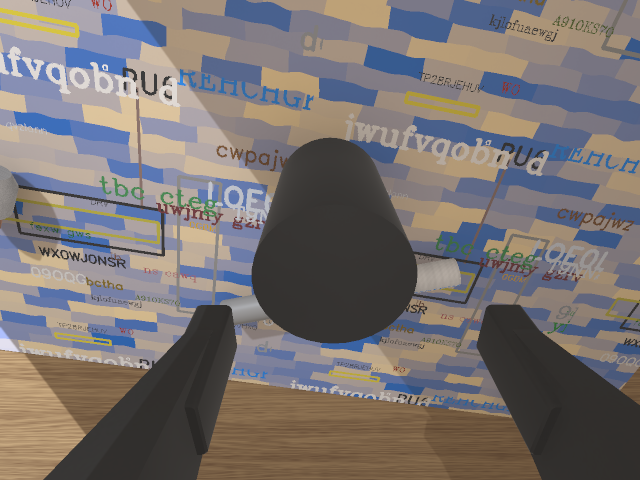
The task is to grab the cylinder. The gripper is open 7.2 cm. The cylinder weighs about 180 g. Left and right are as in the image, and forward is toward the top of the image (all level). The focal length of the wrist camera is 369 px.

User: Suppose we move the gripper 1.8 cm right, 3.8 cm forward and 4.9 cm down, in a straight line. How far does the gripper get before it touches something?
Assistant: About 2.1 cm

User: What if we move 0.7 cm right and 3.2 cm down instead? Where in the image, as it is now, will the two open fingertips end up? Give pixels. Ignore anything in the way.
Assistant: [273, 268] and [467, 267]

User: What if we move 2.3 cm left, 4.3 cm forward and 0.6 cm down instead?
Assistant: [132, 181] and [416, 179]

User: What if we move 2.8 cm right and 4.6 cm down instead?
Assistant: [327, 250] and [505, 249]

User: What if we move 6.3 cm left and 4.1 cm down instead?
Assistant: [96, 256] and [280, 256]

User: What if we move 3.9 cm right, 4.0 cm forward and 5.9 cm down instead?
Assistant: [357, 144] and [545, 143]
